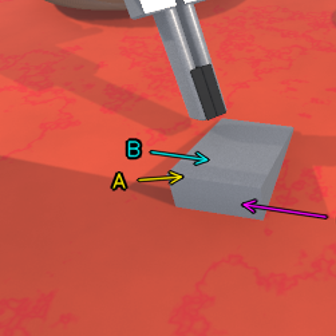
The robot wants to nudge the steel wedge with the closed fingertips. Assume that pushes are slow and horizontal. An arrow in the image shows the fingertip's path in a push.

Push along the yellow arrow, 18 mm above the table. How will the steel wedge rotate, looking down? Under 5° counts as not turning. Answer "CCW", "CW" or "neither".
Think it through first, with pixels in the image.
The push goes from (138, 180) to (181, 176).
In the image, it goes mostly right.
The center of mass is at (233, 166). Projected to the push's height, it's at (232, 153).
The push's line passes below the center of mass.
Pushing right, below the center of mass, turns it counterclockwise.
Answer: CCW
